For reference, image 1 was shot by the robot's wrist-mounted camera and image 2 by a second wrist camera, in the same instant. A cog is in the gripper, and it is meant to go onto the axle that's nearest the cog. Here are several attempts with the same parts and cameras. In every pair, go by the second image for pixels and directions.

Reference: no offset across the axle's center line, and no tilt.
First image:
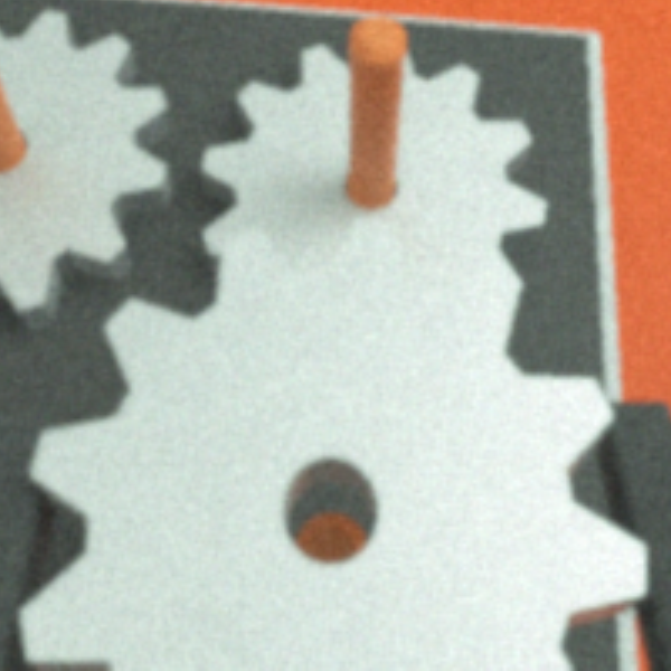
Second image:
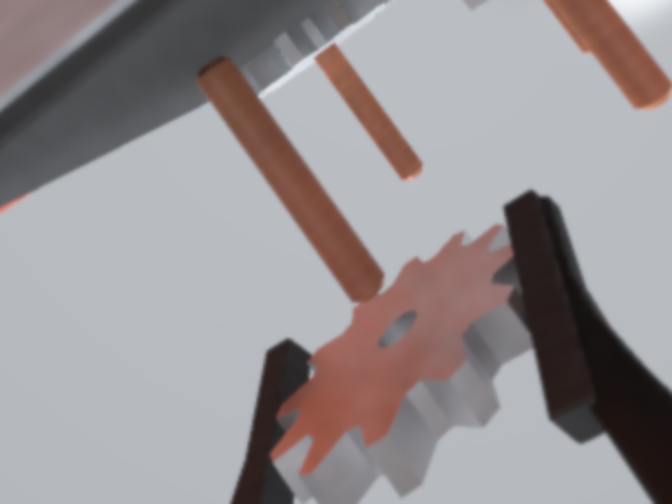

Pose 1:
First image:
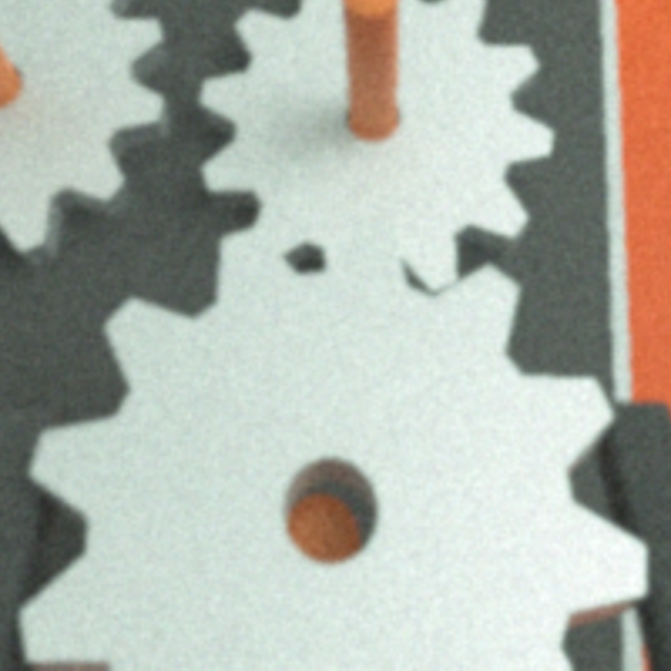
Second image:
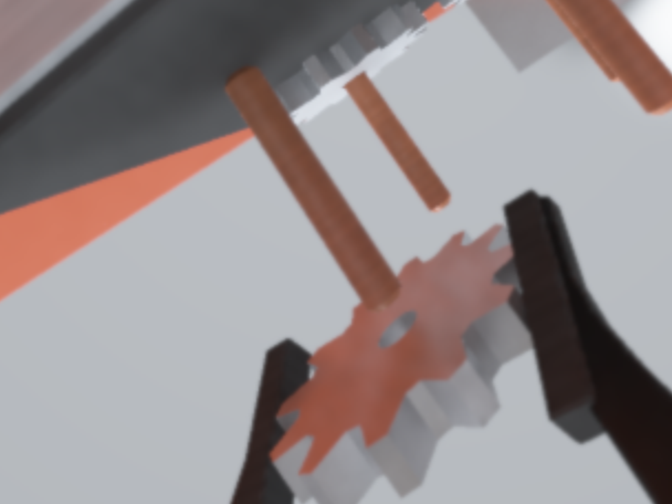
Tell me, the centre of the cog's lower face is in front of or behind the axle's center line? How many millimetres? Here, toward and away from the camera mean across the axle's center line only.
behind, 0.7 mm

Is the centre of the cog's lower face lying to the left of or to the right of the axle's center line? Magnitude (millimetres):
left, 1.1 mm

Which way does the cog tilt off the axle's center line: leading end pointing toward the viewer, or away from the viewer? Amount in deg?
toward, 7.4°

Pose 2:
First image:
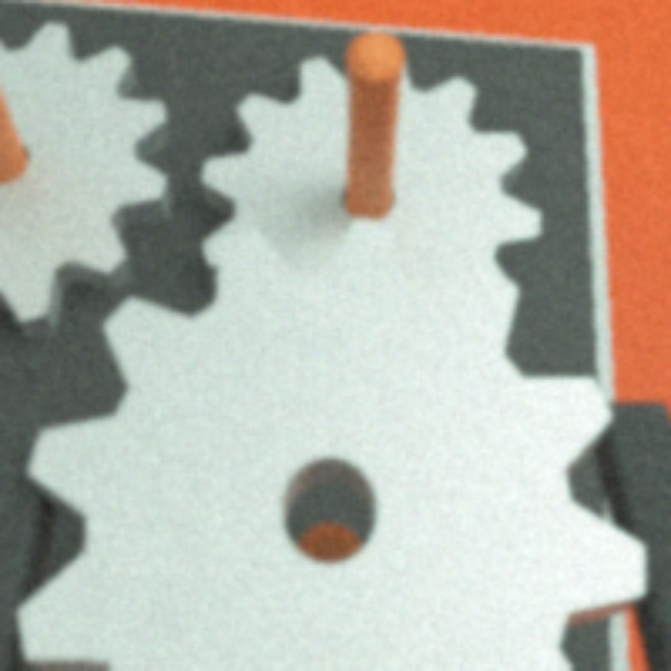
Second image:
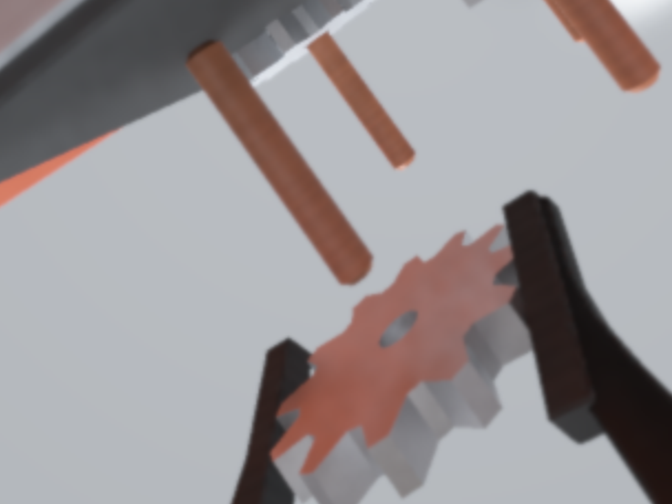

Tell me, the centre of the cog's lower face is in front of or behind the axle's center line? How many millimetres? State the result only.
behind, 0.1 mm

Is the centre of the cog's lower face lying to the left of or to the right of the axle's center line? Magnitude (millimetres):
0.0 mm

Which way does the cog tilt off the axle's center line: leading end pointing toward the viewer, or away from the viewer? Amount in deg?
toward, 0.3°
